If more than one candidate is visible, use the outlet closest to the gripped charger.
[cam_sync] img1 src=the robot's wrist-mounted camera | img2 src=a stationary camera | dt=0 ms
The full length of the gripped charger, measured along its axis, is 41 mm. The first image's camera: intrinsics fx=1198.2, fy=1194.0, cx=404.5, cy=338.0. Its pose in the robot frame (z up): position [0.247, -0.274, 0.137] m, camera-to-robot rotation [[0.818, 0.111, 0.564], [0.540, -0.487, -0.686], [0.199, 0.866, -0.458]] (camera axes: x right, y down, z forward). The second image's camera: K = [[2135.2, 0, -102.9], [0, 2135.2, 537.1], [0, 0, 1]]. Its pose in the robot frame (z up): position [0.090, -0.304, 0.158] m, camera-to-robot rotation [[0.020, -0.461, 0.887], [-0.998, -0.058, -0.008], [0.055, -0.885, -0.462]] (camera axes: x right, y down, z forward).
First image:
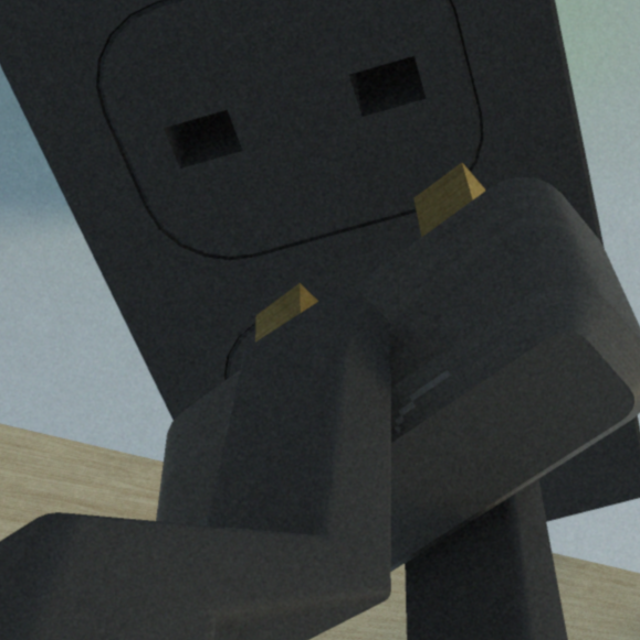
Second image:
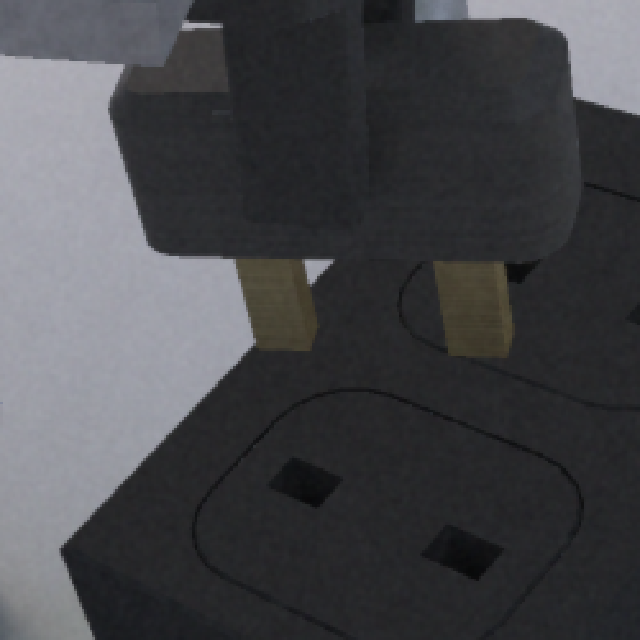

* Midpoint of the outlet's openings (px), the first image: (295, 113)
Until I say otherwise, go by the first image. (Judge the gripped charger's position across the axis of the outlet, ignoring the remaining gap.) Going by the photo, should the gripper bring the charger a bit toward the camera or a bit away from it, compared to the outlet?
A bit toward the camera, 9 mm.
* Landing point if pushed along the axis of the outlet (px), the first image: (359, 182)
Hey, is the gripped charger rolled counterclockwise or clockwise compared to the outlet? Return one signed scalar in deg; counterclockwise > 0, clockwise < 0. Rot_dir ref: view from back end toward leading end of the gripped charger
23
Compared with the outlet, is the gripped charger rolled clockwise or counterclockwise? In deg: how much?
23° counterclockwise
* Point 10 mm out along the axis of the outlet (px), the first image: (296, 150)
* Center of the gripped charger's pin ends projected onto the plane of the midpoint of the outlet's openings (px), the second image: (403, 442)
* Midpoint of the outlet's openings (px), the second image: (381, 516)
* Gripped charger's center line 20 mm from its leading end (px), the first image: (380, 356)
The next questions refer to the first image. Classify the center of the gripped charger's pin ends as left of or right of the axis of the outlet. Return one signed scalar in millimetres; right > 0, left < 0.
7
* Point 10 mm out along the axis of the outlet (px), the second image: (368, 458)
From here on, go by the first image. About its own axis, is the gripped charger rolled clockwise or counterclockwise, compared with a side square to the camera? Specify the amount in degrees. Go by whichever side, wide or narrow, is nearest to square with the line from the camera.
33° counterclockwise
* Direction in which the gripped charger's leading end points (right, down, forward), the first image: [-0.09, -0.55, 0.83]
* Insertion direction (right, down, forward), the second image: [0.30, 0.64, 0.71]
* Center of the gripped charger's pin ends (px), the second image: (383, 343)
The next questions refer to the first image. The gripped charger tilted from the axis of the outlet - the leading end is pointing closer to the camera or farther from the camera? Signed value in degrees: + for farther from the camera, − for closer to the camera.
0
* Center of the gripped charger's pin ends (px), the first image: (367, 251)
